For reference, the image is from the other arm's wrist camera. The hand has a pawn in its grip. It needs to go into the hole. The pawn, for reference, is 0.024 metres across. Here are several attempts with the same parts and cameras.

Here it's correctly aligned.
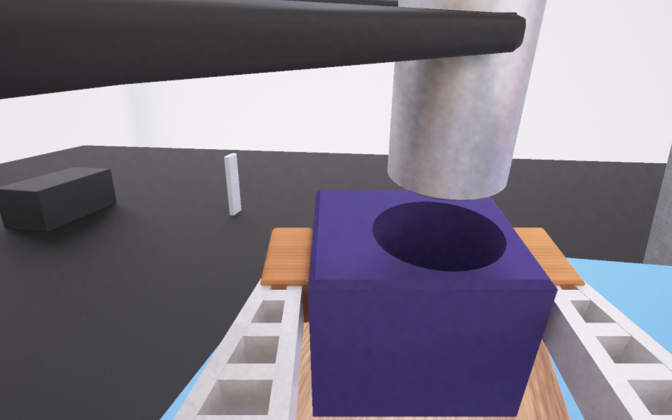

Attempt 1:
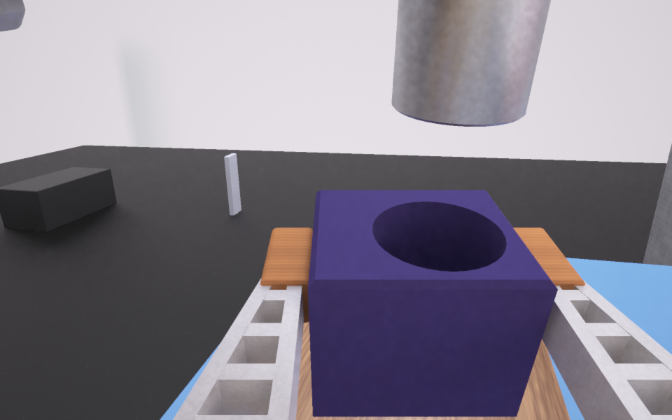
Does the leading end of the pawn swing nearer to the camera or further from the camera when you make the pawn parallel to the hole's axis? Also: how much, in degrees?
0°
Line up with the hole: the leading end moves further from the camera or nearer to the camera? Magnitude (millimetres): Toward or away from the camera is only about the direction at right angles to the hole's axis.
Further, 2 mm
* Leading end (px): (456, 107)
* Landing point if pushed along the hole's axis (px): (438, 236)

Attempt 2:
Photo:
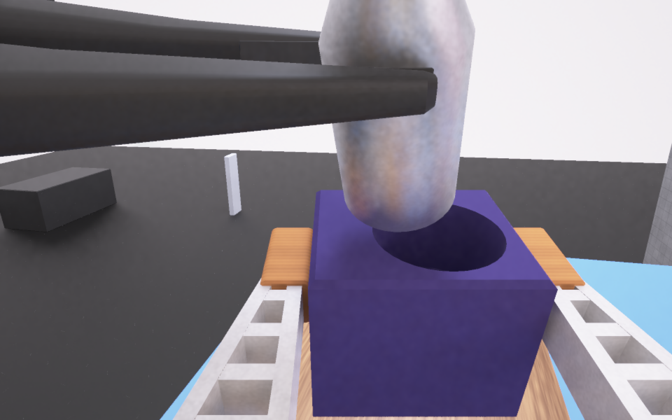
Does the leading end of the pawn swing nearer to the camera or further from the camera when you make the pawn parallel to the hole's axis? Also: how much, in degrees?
Nearer, 21°
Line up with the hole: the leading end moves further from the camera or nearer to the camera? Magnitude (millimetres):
Nearer, 1 mm
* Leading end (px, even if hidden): (398, 190)
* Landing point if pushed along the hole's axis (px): (395, 225)

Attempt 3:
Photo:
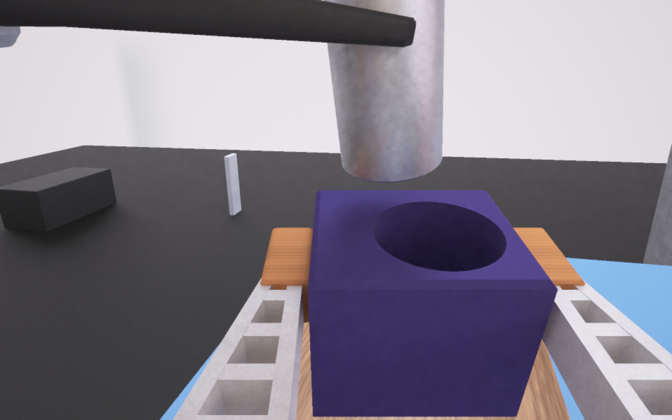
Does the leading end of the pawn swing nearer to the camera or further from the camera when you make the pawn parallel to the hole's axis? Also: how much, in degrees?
Nearer, 4°
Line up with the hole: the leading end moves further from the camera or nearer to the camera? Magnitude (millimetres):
Nearer, 13 mm
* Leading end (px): (391, 159)
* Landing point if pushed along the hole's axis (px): (388, 200)

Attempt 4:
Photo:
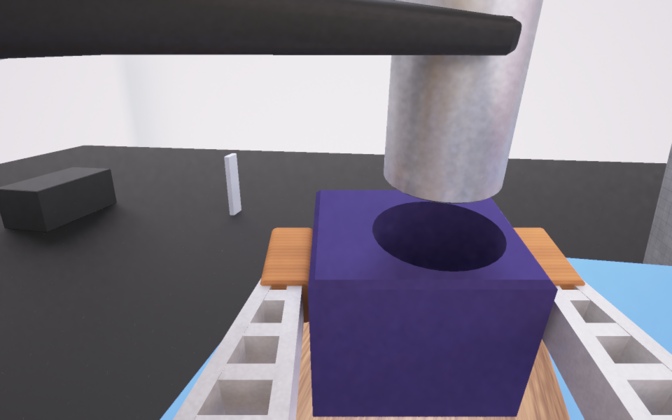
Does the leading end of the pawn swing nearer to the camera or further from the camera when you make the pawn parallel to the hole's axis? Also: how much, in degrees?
Nearer, 1°
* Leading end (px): (441, 177)
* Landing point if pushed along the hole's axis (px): (433, 231)

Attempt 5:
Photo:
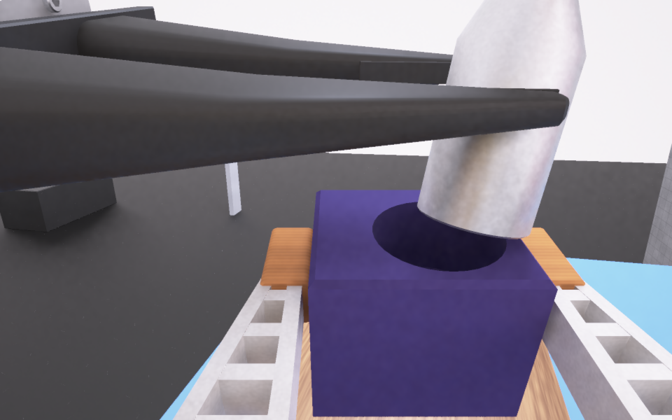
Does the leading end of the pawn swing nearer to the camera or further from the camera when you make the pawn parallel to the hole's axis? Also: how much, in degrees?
Further, 16°
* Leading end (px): (471, 219)
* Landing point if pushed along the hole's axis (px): (468, 233)

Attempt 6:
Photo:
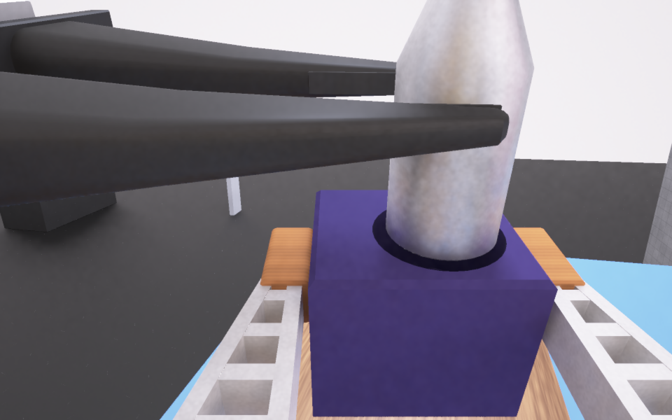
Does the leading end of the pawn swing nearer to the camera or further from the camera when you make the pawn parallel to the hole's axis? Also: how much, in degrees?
0°
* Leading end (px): (439, 230)
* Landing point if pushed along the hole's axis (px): (439, 231)

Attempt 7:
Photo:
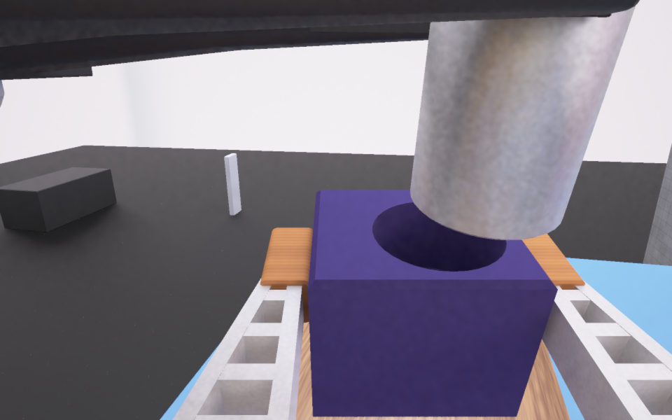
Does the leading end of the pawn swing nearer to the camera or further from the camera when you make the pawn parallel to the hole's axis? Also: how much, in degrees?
Nearer, 1°
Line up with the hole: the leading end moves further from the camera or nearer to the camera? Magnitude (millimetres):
Further, 16 mm
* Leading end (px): (482, 200)
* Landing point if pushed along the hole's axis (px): (467, 282)
